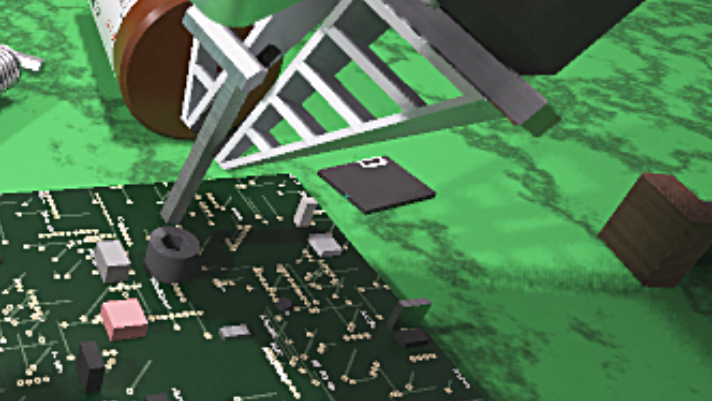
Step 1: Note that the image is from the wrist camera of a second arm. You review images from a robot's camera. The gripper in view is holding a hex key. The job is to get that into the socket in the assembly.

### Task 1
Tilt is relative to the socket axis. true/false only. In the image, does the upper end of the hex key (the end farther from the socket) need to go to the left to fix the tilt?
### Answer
true
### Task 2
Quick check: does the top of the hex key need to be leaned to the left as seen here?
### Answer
Yes.
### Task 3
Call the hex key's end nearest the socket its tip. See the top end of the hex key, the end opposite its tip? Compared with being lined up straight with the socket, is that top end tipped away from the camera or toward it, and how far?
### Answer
Toward the camera, 15.0 degrees.
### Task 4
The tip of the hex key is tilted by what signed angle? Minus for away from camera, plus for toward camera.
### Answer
-15.0°
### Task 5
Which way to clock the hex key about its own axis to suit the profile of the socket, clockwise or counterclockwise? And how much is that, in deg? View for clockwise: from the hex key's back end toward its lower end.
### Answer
Hard to tell from this view: somewhere between 47.0° clockwise and 13.0° clockwise. A closer look or another angle would help.
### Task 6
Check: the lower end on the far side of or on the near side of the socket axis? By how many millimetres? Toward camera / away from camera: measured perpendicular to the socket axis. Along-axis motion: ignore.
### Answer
far side, 7.5 mm
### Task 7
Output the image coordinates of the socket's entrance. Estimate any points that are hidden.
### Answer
(174, 241)
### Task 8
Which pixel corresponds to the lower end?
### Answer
(171, 215)
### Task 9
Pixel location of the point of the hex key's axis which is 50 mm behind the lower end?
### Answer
(239, 81)
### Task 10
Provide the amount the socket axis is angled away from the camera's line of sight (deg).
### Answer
52.6°
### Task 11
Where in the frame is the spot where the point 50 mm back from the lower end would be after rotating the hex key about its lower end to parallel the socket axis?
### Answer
(215, 41)
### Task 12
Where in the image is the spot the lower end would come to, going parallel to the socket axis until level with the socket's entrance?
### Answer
(169, 223)
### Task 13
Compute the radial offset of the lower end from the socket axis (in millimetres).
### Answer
8.0 mm
